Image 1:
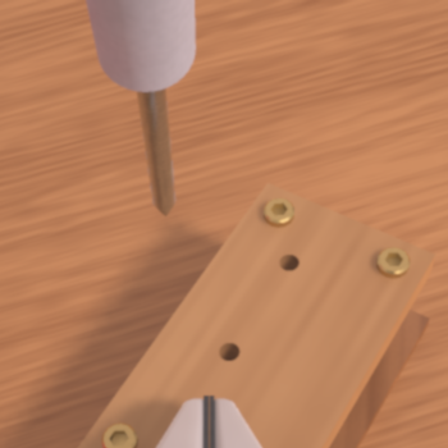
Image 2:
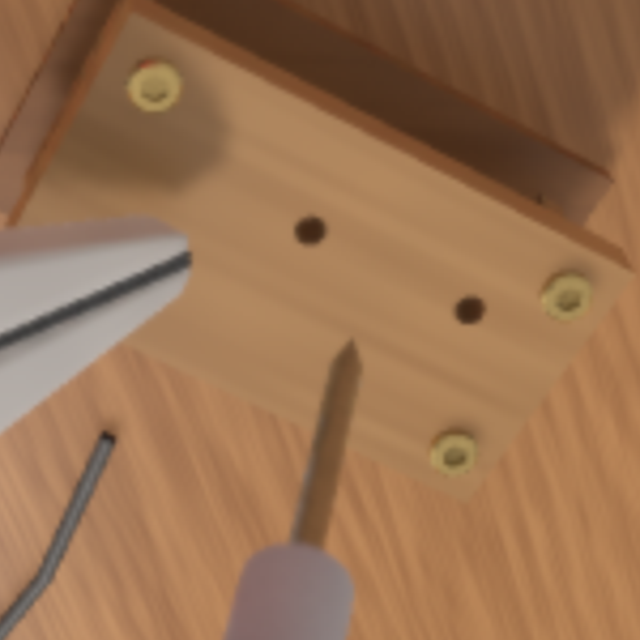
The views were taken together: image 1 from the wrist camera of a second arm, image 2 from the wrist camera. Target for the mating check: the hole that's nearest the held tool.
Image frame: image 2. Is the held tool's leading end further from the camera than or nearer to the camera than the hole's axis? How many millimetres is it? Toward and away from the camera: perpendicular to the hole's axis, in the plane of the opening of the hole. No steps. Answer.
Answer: 6.1 mm nearer
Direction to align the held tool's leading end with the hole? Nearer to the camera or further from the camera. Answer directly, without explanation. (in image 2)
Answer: Further
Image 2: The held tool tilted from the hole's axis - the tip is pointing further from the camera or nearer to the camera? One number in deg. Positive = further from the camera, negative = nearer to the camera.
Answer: -2
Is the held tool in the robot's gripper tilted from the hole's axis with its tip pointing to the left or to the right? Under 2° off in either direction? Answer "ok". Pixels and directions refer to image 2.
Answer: Right
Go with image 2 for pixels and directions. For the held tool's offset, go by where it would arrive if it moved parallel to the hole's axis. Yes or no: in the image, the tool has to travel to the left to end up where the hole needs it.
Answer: Yes
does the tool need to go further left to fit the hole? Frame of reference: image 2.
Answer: yes
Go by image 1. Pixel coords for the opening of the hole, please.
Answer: [229, 351]
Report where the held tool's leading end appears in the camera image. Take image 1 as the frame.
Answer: [165, 214]
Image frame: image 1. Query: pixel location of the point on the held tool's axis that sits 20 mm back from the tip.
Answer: [156, 134]
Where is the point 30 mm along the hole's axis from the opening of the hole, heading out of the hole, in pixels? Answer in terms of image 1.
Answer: [218, 246]
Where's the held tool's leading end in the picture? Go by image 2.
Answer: [352, 341]
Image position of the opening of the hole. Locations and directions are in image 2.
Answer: [310, 230]
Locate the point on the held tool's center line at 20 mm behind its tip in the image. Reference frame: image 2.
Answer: [322, 472]
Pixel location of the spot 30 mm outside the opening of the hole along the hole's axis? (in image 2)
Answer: [339, 366]
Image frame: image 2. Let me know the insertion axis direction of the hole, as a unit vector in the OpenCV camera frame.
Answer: [-0.03, -0.55, 0.84]
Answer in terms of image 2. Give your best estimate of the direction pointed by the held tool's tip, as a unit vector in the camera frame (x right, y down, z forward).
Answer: [0.19, -0.60, 0.77]
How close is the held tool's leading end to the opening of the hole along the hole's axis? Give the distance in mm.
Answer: 36.9 mm
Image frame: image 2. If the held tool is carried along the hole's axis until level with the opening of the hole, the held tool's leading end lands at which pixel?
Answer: [313, 175]
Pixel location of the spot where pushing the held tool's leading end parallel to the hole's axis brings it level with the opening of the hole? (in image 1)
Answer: [191, 351]
